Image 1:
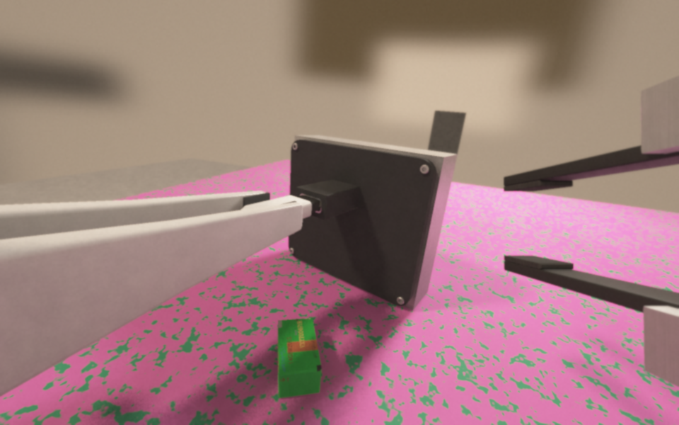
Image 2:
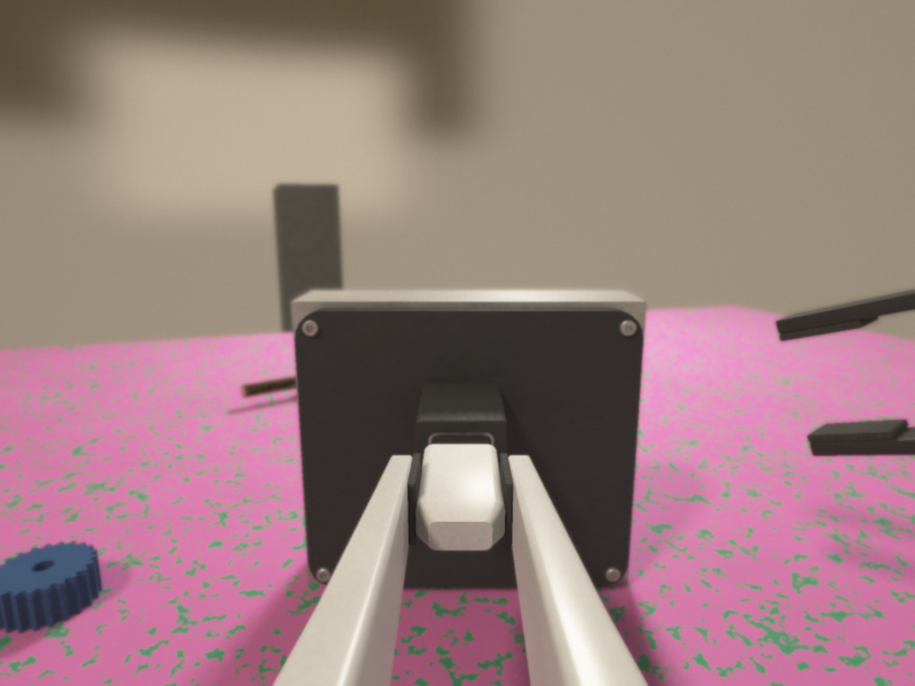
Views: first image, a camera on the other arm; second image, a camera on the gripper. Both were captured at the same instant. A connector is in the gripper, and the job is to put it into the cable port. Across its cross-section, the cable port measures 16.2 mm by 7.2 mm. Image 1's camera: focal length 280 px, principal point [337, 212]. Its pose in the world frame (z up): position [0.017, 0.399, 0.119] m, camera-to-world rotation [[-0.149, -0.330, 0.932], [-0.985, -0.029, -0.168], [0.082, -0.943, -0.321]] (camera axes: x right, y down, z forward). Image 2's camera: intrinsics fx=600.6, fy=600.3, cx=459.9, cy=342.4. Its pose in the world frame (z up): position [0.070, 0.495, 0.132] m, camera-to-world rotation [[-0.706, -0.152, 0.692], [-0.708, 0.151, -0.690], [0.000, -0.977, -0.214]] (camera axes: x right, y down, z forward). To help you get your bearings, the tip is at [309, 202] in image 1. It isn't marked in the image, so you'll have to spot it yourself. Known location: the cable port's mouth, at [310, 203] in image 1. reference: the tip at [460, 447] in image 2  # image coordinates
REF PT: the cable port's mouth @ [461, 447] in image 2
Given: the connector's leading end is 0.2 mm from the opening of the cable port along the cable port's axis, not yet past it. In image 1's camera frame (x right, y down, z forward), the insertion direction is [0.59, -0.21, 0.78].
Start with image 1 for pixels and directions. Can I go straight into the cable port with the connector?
Yes. It's lined up and straight, so push it straight in.
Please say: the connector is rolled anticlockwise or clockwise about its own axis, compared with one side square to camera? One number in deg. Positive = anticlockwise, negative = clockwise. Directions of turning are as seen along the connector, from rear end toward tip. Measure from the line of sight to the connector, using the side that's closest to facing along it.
-25
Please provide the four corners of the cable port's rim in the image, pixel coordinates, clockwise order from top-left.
[300, 194], [321, 200], [320, 212], [300, 205]
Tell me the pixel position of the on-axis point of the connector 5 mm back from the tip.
[304, 204]
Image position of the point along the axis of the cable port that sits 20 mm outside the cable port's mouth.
[285, 210]
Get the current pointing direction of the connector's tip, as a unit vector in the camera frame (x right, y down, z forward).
[0.59, -0.21, 0.78]
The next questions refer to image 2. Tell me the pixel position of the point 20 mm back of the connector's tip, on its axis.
[460, 479]
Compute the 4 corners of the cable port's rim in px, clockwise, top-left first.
[431, 435], [491, 435], [491, 460], [431, 460]
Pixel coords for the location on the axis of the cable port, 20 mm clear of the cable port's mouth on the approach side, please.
[461, 480]
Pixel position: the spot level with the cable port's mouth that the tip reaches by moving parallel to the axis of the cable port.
[460, 447]
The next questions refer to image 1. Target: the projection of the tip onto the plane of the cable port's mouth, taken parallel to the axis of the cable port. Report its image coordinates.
[310, 202]
